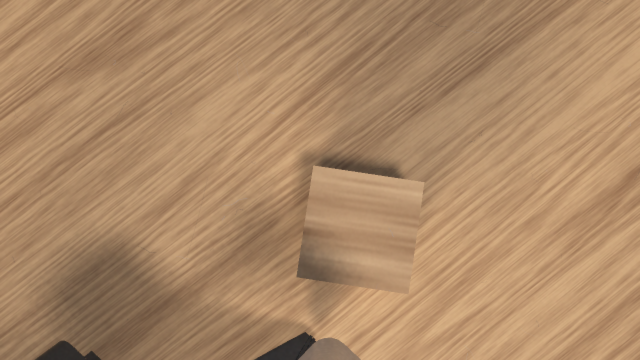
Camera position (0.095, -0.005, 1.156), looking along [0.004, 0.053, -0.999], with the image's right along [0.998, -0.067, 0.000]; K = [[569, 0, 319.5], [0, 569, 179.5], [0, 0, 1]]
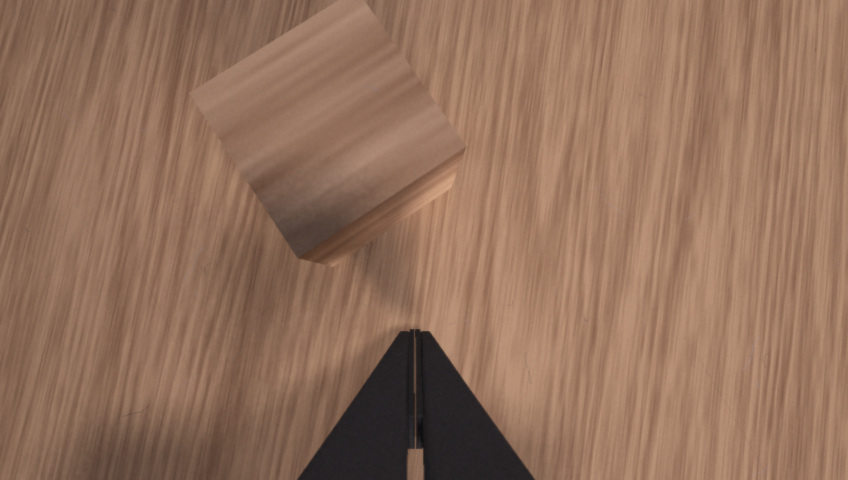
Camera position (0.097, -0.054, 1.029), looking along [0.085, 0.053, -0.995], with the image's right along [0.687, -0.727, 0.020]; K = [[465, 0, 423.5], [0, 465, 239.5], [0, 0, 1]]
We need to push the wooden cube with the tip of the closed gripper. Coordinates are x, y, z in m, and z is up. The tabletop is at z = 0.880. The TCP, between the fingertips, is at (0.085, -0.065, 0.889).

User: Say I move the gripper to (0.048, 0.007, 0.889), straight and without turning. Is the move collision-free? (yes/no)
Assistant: yes
